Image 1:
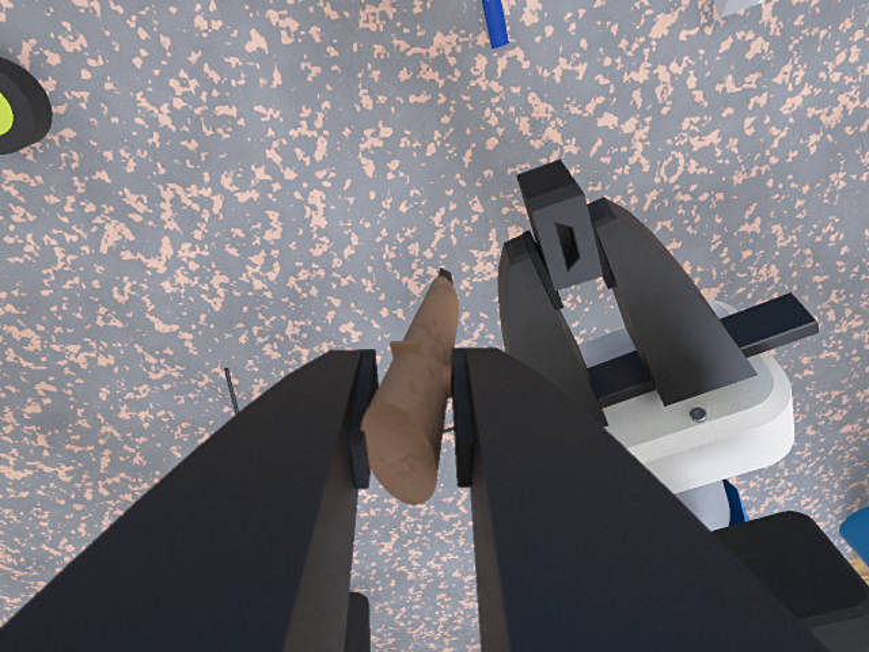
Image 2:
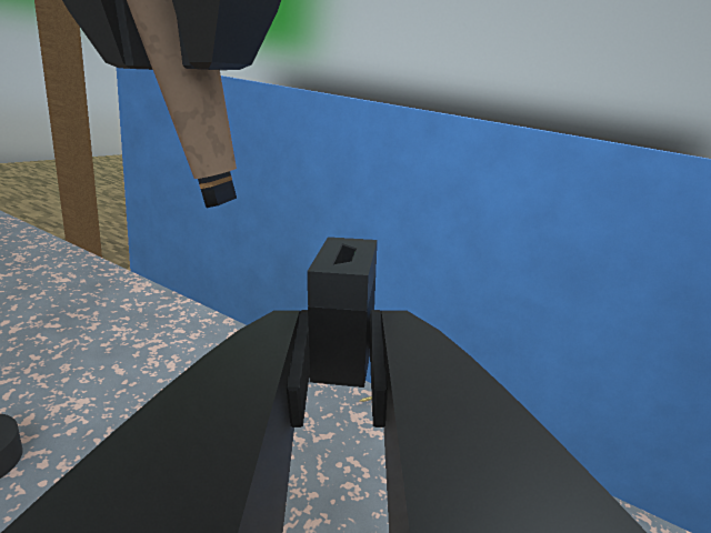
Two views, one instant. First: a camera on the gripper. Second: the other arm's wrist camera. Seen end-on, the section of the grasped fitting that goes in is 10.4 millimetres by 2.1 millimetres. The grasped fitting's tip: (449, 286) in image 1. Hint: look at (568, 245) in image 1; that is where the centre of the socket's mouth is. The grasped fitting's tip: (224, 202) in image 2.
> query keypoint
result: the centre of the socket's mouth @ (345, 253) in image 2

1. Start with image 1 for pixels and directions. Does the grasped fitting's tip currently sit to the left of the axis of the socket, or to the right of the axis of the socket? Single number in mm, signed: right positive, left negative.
-28.5

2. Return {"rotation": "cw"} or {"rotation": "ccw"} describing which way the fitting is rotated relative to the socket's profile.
{"rotation": "cw"}

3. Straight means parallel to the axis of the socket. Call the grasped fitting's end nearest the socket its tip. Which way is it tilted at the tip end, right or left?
right

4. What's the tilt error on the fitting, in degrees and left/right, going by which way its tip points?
11° right
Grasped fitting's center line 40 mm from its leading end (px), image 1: (412, 414)
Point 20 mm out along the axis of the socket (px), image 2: (346, 159)
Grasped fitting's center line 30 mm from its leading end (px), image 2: (185, 56)
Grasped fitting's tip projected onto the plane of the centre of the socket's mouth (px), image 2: (227, 239)
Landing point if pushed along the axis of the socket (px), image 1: (447, 268)

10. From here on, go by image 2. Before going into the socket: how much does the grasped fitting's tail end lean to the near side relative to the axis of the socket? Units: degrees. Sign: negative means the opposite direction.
-4

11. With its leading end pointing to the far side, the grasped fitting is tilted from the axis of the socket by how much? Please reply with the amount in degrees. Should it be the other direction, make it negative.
-4
